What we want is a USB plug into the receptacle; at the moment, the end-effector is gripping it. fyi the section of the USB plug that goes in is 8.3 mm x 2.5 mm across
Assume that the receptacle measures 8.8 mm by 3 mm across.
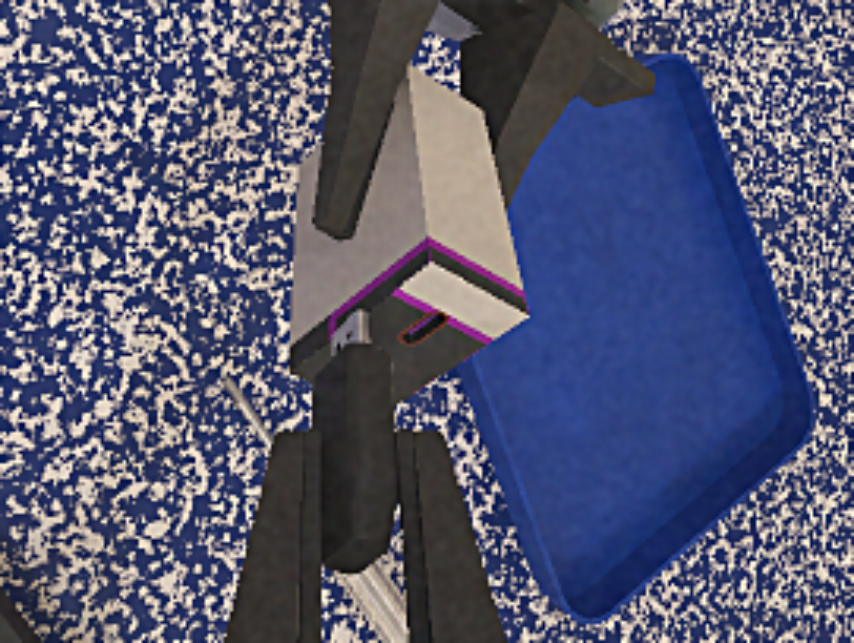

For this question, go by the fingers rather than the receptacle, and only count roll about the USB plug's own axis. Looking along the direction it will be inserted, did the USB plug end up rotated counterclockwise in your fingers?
No

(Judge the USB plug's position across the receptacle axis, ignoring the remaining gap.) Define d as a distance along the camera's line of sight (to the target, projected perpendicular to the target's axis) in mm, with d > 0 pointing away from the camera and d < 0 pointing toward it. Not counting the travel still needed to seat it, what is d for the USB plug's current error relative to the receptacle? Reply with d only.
-2.9
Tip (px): [350, 324]
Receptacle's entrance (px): [423, 328]
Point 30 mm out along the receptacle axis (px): [445, 543]
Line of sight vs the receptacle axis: 55°
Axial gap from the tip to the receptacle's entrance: 1.0 mm
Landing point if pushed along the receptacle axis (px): [350, 318]
